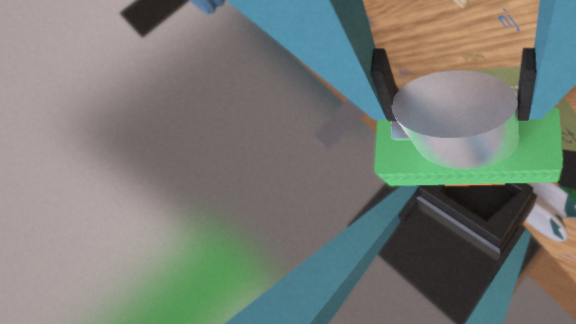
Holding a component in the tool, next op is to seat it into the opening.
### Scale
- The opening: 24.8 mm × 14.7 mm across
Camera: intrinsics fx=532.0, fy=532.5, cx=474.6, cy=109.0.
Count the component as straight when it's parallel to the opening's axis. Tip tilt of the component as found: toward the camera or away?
As found, the tip is tilted 7° away from the camera.

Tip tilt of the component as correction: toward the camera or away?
As correction, the tip should be tilted 7° toward the camera.

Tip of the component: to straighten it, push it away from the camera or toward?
Toward

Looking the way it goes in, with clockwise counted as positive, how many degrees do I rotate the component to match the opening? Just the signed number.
+33

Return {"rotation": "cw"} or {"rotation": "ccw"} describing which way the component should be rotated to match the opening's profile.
{"rotation": "cw"}

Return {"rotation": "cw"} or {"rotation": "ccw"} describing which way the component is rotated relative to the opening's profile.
{"rotation": "ccw"}

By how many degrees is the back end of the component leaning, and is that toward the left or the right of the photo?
5°, toward the left.

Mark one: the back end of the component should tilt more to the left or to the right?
right

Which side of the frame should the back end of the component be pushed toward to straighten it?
Right
